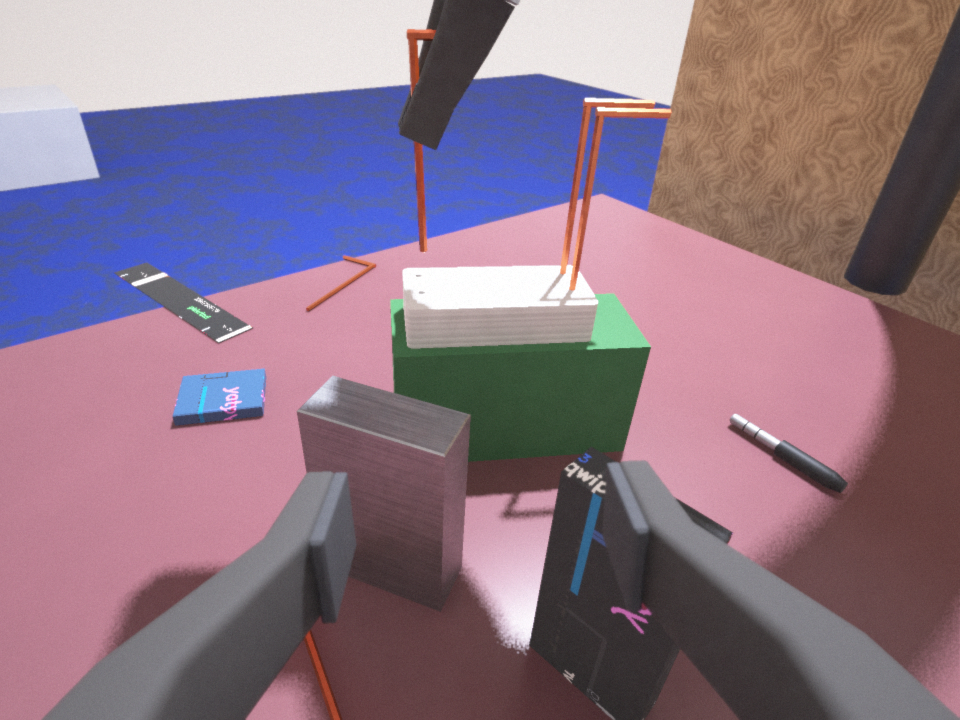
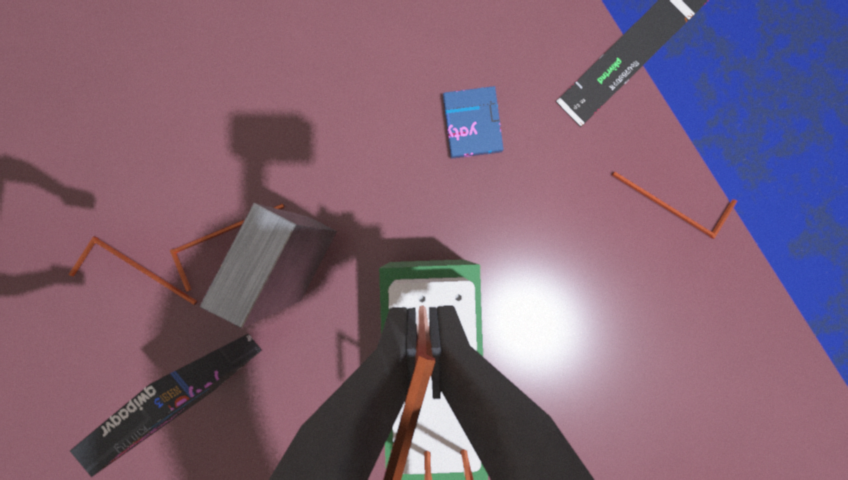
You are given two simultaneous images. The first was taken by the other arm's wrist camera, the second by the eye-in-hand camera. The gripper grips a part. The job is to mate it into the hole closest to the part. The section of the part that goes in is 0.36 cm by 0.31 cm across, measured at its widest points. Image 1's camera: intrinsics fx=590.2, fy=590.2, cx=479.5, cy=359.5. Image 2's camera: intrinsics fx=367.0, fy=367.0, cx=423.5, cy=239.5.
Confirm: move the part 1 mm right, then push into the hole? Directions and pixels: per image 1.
Not yet. That move goes the wrong way. Swing the part's back end 3° right, pivoting on its tip. Twist it 18° counterclockwise, as seen from its back end. Shift the part 1 mm left. Then slide it straight in.
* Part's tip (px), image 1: [423, 251]
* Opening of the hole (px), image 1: [421, 292]
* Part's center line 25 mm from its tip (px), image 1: [420, 195]
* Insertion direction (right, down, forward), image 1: [-0.05, 0.82, 0.57]
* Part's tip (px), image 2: [422, 308]
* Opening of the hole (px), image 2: [422, 299]
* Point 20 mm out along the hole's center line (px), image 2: [422, 306]
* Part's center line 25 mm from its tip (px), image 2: [422, 317]
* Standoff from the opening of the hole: 21 mm
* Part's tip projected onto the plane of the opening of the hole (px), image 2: [422, 301]
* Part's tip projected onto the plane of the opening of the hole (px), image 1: [423, 292]
